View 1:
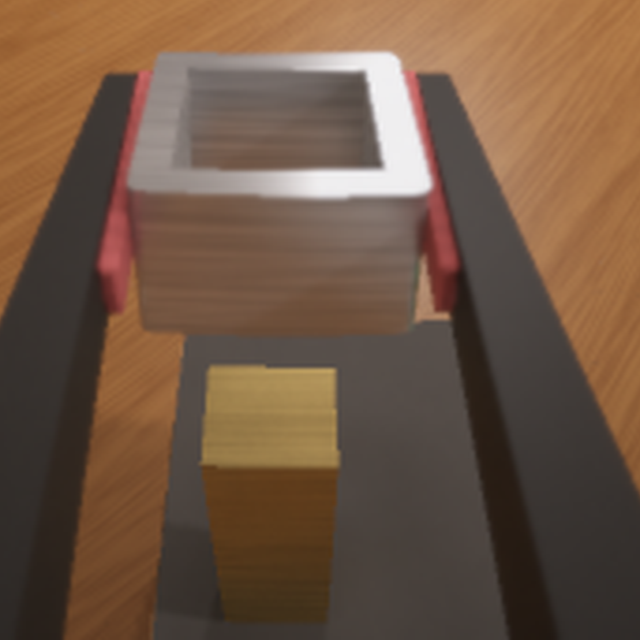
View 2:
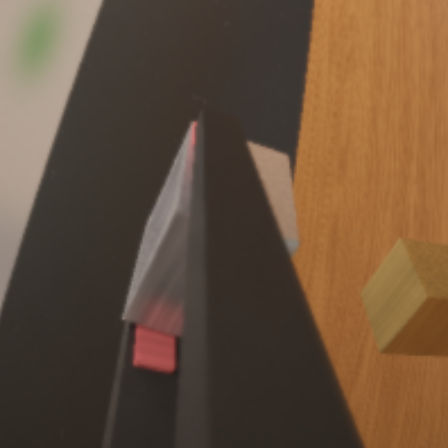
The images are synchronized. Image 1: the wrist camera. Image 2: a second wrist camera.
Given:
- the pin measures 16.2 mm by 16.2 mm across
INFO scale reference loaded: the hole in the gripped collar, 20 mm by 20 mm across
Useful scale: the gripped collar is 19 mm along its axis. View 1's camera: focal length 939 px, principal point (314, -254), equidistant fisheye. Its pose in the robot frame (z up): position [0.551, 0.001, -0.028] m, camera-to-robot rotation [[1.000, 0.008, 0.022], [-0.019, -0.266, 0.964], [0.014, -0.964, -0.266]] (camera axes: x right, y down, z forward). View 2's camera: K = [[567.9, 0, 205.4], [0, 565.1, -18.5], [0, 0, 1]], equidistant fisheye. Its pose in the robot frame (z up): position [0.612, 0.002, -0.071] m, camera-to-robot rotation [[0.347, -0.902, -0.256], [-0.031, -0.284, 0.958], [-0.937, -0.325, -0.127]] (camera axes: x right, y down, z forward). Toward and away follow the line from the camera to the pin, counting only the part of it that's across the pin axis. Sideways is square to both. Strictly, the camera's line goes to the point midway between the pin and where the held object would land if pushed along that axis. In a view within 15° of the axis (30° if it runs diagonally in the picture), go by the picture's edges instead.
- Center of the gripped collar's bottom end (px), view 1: (276, 254)
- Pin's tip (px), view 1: (270, 415)
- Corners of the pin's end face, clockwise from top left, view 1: (208, 365), (334, 367), (338, 467), (200, 465)
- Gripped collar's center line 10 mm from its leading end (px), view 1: (277, 184)
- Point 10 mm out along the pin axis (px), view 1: (269, 372)
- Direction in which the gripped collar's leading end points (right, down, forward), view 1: [-0.03, 0.99, 0.16]
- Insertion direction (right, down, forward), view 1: [-0.01, 0.96, 0.27]
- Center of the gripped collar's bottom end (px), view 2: (260, 251)
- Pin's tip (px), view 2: (390, 295)
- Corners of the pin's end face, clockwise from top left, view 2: (400, 237), (427, 296), (380, 353), (359, 293)
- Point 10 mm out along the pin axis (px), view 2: (345, 289)
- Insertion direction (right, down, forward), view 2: [0.94, 0.32, 0.13]
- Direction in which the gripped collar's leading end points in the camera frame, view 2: [0.93, 0.37, 0.03]
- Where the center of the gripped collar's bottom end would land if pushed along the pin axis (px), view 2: (386, 274)
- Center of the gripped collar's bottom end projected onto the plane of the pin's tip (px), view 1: (278, 386)
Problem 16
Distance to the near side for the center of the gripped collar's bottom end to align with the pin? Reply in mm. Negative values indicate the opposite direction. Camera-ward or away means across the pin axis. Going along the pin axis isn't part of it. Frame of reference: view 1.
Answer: 4.9
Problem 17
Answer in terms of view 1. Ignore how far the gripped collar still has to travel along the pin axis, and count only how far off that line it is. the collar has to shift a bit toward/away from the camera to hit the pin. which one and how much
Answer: toward, 4.9 mm
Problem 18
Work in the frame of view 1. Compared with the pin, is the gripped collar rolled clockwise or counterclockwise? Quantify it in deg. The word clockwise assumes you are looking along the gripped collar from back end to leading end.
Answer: 1 degree counterclockwise
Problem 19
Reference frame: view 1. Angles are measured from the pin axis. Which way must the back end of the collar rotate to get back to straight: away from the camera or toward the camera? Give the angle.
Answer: Toward the camera, 6°
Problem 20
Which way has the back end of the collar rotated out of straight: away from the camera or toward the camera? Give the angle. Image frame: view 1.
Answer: Away from the camera, 6°
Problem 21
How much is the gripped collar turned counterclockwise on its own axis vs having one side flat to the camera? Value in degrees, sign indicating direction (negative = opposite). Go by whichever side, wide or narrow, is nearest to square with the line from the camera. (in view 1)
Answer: 1
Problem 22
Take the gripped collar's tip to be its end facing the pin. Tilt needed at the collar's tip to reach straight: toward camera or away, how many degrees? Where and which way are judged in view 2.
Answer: Away, 4°
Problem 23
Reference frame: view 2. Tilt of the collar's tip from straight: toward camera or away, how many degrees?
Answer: Toward, 4°
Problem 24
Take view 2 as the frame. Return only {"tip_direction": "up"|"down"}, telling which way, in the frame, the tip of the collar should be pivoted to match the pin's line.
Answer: {"tip_direction": "up"}
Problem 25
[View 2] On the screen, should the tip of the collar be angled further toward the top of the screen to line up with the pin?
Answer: Yes
